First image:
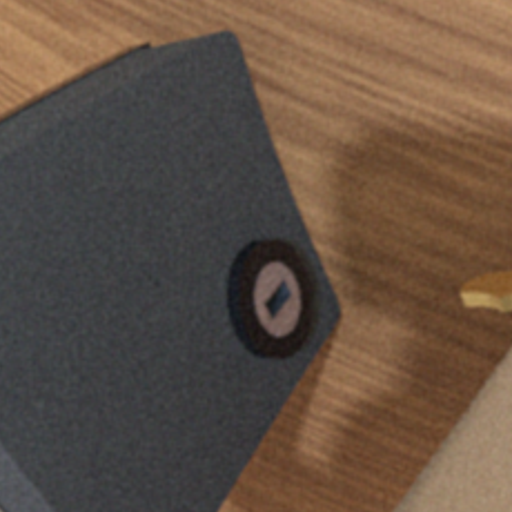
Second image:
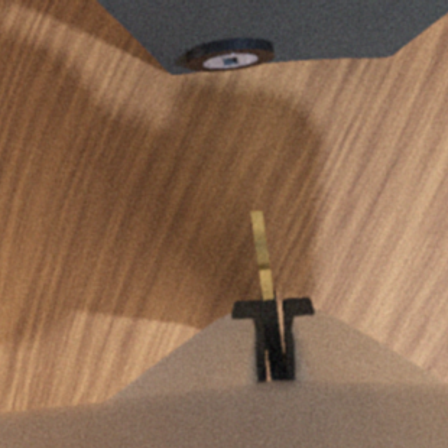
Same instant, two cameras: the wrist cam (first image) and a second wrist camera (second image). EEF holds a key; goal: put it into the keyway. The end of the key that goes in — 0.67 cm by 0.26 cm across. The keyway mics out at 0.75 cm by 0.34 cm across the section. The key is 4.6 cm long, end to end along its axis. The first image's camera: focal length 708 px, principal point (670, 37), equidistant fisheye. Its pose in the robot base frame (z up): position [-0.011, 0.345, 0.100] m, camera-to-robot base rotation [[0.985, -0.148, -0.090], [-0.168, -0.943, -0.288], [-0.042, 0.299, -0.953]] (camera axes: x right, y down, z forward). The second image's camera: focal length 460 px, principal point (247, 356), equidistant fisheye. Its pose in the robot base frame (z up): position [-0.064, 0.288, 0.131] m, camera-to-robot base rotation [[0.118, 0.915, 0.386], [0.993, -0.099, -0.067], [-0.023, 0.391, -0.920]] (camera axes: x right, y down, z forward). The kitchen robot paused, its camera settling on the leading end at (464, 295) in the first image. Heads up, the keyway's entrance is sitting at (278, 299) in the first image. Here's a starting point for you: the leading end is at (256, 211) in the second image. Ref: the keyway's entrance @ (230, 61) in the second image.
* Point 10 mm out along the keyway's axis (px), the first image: (324, 299)
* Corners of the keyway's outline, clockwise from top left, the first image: (284, 279), (291, 294), (272, 320), (263, 304)
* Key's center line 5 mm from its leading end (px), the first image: (495, 292)
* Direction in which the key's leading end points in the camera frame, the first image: [-0.98, 0.17, 0.10]
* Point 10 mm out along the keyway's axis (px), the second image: (235, 100)
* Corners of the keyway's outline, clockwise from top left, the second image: (222, 58), (237, 56), (238, 63), (224, 65)
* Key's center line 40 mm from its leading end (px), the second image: (277, 364)
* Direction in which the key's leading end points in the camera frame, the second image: [-0.14, -0.91, -0.39]
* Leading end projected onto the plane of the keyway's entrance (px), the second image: (237, 58)
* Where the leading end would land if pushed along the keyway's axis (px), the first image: (268, 297)
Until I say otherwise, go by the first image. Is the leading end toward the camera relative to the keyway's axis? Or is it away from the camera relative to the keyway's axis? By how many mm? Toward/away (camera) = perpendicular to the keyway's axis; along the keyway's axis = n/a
Toward, 2.6 mm
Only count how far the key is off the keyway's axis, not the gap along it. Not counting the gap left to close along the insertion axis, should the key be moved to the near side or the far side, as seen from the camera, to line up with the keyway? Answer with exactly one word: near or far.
far
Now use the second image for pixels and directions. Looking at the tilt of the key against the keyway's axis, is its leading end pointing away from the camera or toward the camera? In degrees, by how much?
0°
